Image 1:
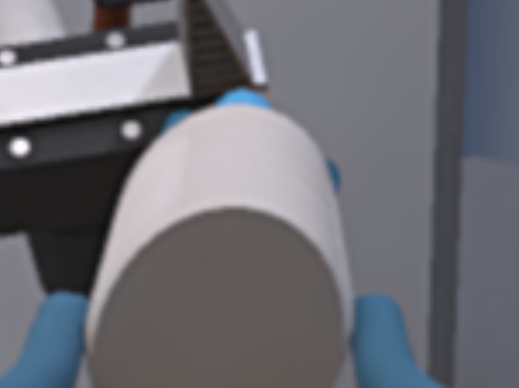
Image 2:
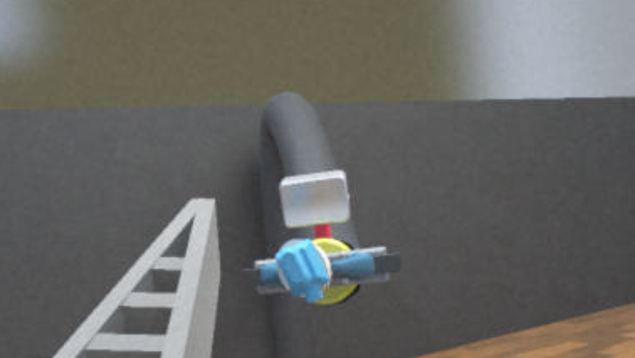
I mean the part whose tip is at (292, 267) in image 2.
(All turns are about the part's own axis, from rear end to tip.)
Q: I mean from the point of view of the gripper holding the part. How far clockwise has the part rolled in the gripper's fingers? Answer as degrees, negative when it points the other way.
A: 19

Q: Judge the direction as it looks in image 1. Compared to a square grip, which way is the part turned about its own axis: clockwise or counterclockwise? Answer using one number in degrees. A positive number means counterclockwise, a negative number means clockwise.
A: -19

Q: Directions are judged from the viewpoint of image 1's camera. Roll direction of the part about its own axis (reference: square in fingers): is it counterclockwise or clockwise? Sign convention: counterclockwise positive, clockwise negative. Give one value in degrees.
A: -19

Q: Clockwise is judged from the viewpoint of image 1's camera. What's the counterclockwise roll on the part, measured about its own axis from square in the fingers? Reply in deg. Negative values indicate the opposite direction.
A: -19
